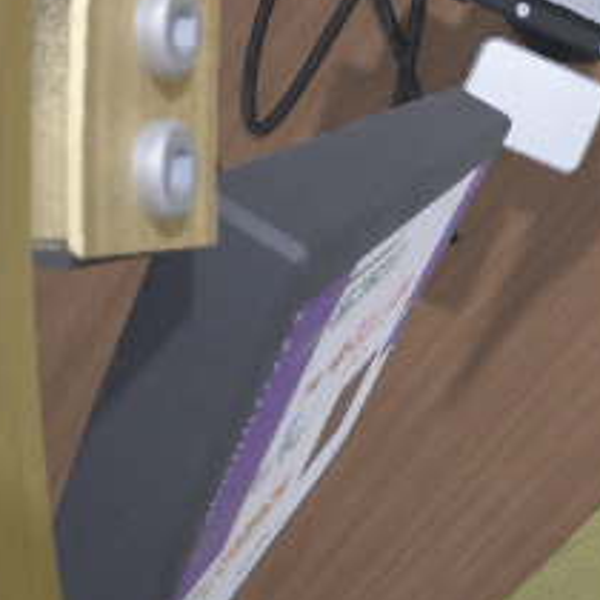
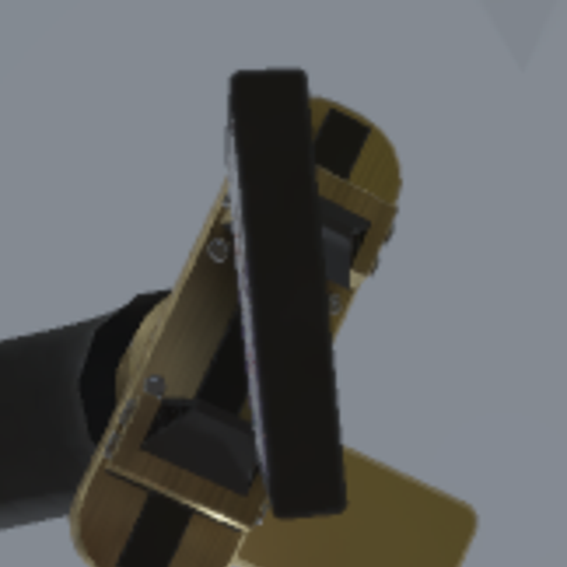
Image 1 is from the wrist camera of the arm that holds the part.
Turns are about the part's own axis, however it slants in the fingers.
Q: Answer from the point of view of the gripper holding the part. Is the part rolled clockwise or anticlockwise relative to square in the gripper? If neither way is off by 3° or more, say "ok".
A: clockwise
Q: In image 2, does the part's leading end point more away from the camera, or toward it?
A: toward
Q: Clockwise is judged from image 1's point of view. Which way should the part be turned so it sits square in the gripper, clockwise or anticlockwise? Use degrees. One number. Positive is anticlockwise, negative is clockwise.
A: 30
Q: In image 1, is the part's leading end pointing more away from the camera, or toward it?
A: away
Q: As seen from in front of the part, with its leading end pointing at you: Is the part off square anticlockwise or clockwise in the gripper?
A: anticlockwise
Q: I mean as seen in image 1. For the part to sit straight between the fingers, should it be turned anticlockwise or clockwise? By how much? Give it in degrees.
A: 30° anticlockwise
